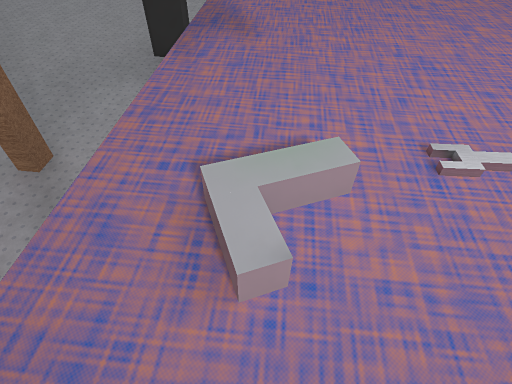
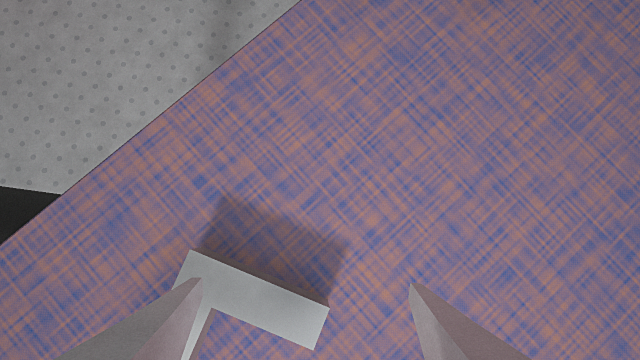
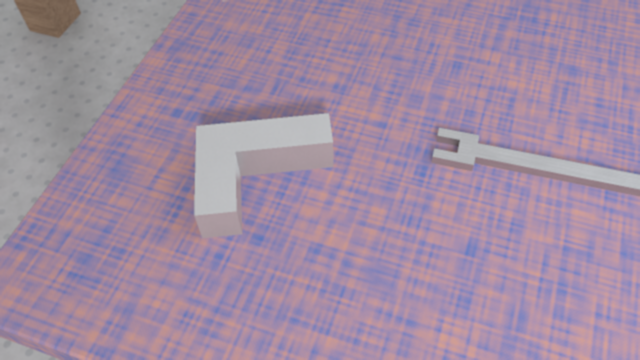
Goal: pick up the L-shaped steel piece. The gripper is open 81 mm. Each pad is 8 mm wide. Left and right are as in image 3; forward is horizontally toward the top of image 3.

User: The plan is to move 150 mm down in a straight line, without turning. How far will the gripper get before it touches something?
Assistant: About 117 mm
